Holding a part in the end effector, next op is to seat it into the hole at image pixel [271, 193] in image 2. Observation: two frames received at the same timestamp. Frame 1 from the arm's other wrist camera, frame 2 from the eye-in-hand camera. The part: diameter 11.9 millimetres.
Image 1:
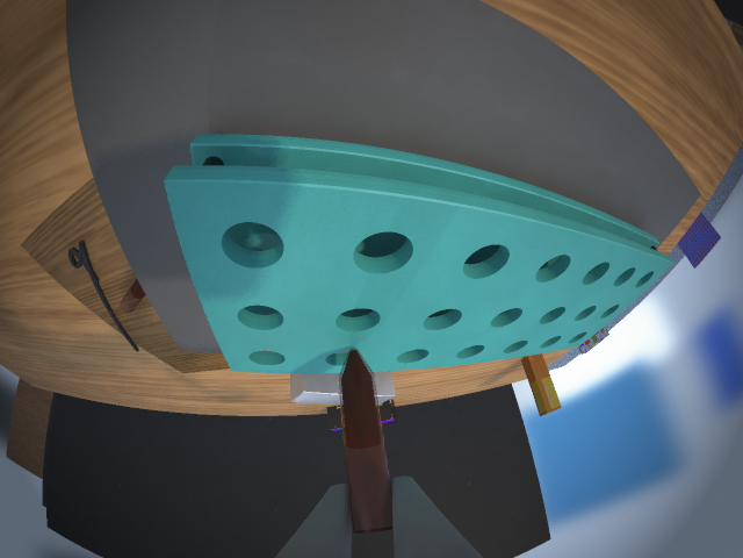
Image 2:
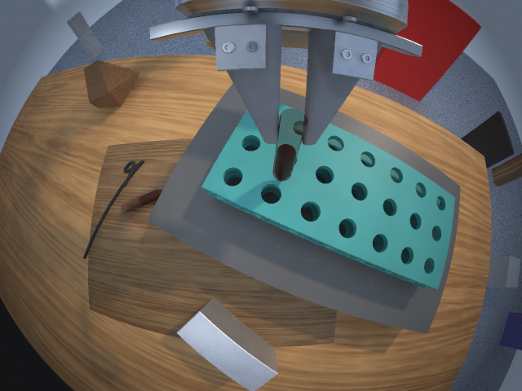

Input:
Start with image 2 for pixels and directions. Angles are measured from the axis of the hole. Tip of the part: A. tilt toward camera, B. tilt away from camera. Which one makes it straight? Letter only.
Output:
B

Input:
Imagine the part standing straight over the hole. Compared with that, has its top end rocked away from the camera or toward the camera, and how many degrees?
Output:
Away from the camera, 6 degrees.

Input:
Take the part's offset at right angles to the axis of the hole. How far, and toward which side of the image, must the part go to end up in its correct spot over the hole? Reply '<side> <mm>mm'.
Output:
left 3.9mm

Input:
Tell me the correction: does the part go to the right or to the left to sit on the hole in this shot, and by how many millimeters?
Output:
To the left, 3.9 millimeters

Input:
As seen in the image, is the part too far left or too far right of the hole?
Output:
Too far right

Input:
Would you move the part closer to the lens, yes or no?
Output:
Yes

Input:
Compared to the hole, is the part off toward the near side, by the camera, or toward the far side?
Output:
Toward the far side, 10.7 mm.
